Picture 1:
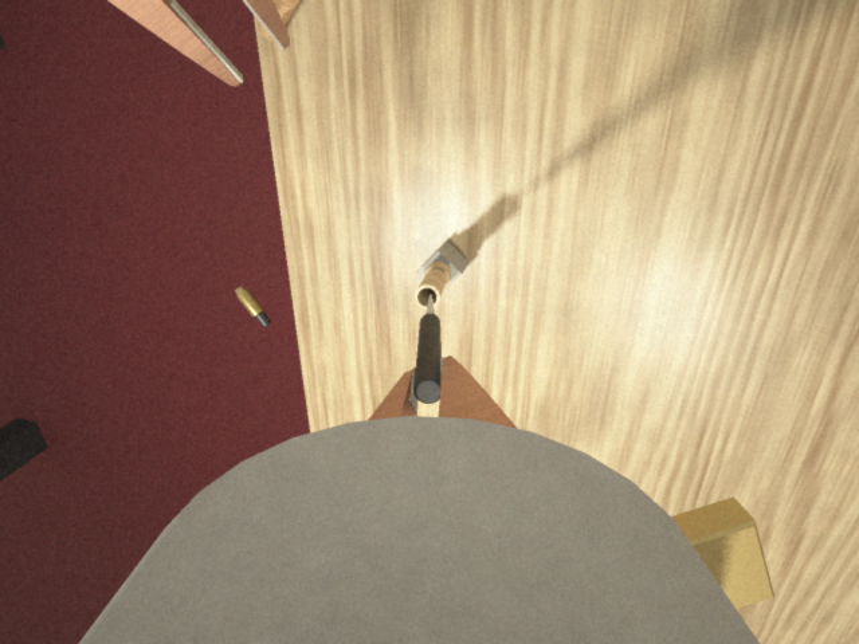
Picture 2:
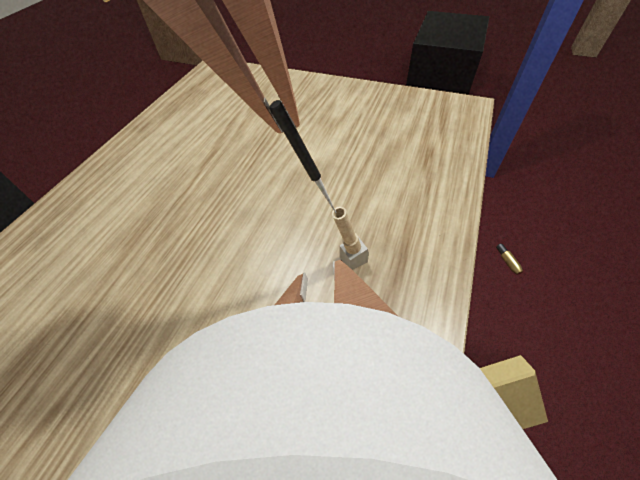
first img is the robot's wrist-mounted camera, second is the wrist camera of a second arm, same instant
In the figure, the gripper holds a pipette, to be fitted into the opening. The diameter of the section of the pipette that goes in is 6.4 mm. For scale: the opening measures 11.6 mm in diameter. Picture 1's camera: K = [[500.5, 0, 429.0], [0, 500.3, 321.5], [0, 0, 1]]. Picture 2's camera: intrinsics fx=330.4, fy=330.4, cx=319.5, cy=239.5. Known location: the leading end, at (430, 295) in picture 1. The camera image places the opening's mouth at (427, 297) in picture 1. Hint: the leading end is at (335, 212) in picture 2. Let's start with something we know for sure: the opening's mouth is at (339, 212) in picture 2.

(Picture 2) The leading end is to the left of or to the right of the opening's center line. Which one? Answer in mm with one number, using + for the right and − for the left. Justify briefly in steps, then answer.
Leading end at (335, 212), opening at (339, 212)
Gap along the axis ≈ 2.8 mm
Pushed straight in, it lands at (336, 214)
Its miss has a component of 3.0 px to the left
Scale that way ≈ 0.99 px/mm
Offset = 3.0 / 0.99 = 3.0 mm
Final answer: -3.0
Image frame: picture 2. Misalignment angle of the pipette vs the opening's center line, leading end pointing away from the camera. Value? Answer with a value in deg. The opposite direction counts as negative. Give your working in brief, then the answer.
Leading end at (335, 212)
50 mm back along its center line: (317, 180)
If it were straight, that would be at (322, 182)
The difference has a component of 3.1 px further from the camera
At about 0.86 px/mm, that's 3.1 / 0.86 = 3.6 mm
Its rear end leans asin(3.6 / 50) = 4° that way, so its leading end points nearer to the camera
Final answer: -4
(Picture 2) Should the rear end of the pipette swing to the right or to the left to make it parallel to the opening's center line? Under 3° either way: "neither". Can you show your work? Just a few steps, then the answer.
Leading end at (335, 212)
50 mm back along its center line: (317, 180)
If it were straight, that would be at (322, 182)
The difference has a component of 3.7 px to the left
At about 1.14 px/mm, that's 3.7 / 1.14 = 3.2 mm
Its rear end leans asin(3.2 / 50) = 4° that way, so its leading end points to the right
Final answer: Right
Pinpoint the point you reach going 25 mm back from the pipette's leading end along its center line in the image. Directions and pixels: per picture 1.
(430, 306)
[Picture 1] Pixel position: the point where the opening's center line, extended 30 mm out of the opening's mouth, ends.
(421, 309)
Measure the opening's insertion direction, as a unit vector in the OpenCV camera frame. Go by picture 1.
[0.10, -0.27, 0.96]
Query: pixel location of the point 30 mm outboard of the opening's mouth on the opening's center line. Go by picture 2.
(331, 195)
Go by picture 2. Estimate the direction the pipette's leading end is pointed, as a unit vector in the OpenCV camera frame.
[0.35, 0.50, 0.79]
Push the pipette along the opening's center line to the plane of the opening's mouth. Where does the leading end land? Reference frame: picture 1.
(431, 294)
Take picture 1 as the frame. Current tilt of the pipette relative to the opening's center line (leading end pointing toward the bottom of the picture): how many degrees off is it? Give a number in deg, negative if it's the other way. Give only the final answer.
-1
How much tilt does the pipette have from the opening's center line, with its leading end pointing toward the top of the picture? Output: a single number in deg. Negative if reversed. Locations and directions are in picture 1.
1
